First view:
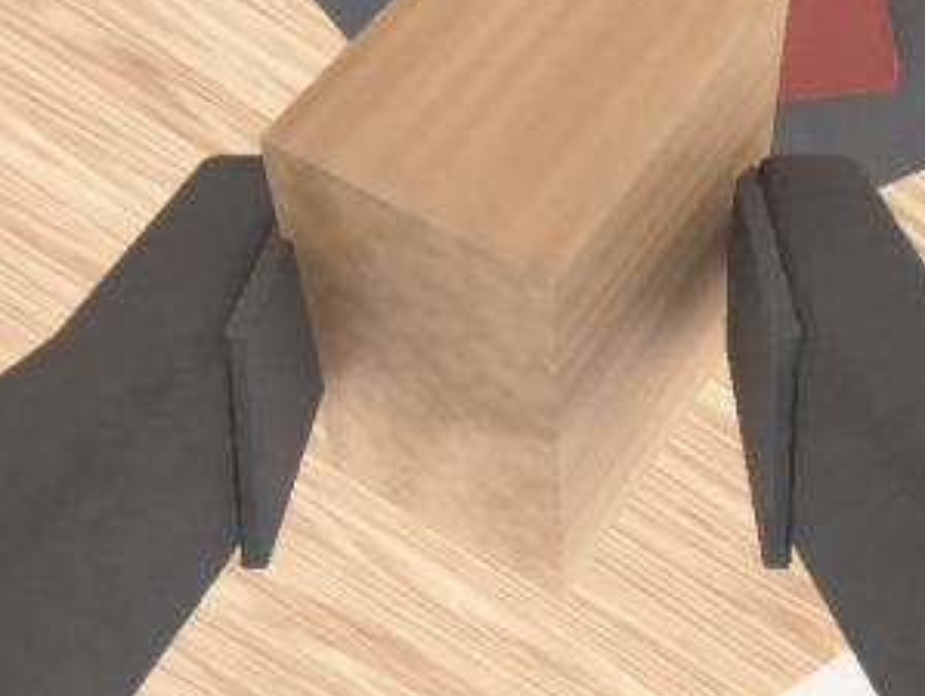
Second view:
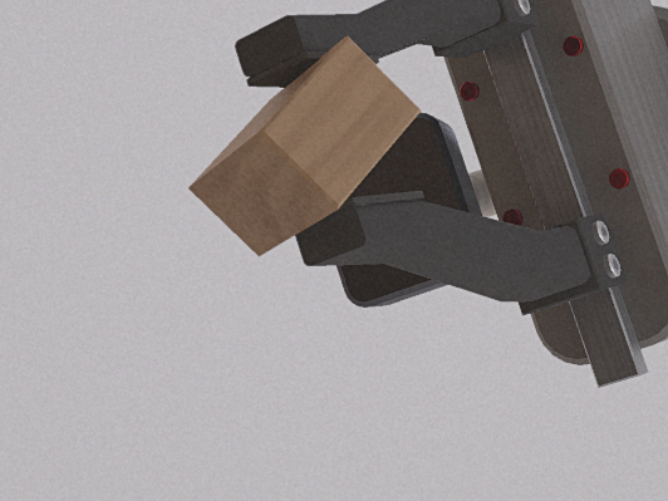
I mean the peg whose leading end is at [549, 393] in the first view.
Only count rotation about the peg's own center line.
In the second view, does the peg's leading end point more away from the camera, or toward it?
Toward
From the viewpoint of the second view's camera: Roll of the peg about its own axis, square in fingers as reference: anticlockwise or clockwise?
Anticlockwise
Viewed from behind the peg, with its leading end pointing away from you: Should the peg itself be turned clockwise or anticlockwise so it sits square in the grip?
Anticlockwise
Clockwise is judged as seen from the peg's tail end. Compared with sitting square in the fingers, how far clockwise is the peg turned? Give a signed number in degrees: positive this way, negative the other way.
31
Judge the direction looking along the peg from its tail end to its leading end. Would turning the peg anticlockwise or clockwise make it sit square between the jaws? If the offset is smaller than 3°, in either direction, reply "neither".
Anticlockwise
